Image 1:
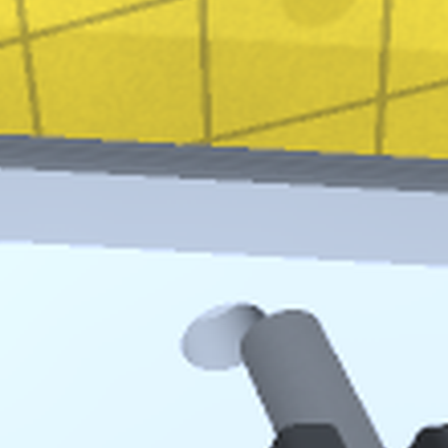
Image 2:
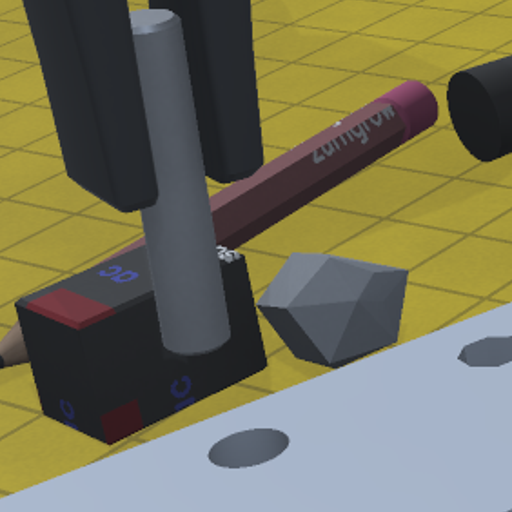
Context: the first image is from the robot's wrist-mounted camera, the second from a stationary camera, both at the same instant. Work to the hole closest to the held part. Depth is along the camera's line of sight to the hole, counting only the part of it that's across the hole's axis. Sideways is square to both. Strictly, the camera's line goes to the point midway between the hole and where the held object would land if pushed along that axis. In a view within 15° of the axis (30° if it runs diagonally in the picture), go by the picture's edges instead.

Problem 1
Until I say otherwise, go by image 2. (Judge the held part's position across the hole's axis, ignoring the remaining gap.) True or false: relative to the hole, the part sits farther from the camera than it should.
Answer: True

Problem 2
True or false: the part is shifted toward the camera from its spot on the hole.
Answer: False

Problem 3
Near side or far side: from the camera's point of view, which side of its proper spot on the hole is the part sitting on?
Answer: Far side

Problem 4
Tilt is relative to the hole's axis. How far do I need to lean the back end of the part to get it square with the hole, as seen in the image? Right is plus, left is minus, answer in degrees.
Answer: -3°

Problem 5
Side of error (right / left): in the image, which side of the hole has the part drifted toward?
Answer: Left

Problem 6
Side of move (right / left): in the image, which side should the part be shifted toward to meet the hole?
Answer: Right

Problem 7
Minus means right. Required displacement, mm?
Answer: -3 mm
